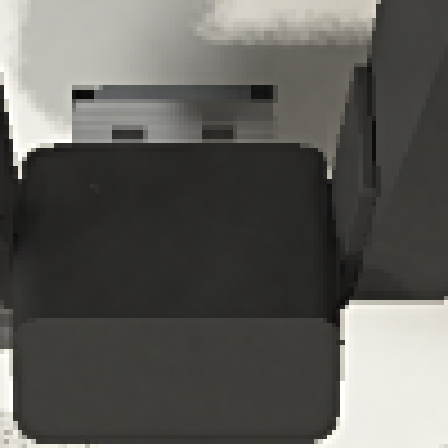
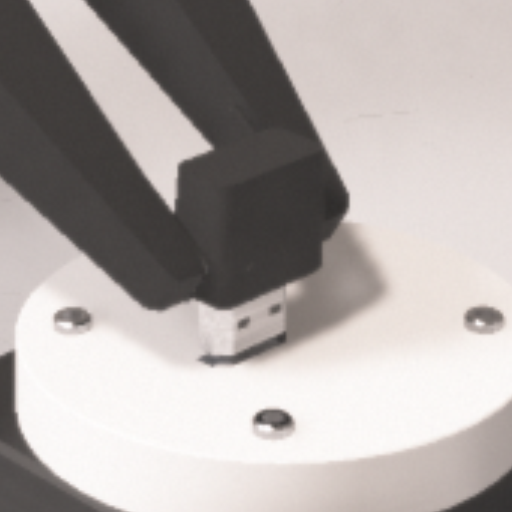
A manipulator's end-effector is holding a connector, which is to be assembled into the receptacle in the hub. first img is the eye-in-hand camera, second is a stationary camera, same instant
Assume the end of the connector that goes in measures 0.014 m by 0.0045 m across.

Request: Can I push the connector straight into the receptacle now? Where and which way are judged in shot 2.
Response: Yes. It's lined up and straight, so guide it straight in.
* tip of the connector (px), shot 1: (172, 125)
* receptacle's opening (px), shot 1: (172, 115)
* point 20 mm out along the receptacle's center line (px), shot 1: (175, 291)
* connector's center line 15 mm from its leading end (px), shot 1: (174, 257)
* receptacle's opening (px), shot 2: (246, 347)
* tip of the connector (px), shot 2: (247, 339)
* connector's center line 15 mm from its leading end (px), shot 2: (249, 238)
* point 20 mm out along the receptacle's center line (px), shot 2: (248, 212)
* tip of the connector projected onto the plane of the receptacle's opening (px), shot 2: (246, 347)
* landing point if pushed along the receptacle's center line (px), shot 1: (172, 115)
